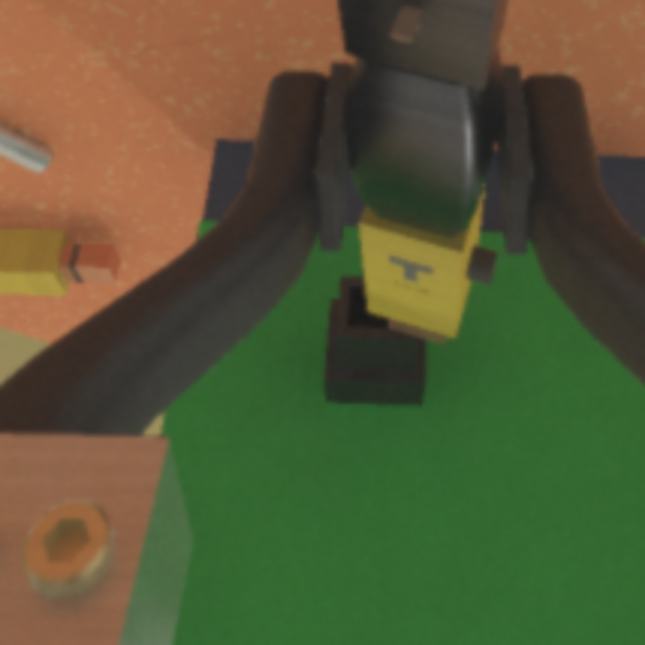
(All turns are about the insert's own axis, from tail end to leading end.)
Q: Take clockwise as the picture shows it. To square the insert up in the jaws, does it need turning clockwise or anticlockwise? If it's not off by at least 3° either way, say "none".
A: Anticlockwise
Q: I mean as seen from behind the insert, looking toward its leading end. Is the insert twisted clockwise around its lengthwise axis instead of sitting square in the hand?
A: Yes
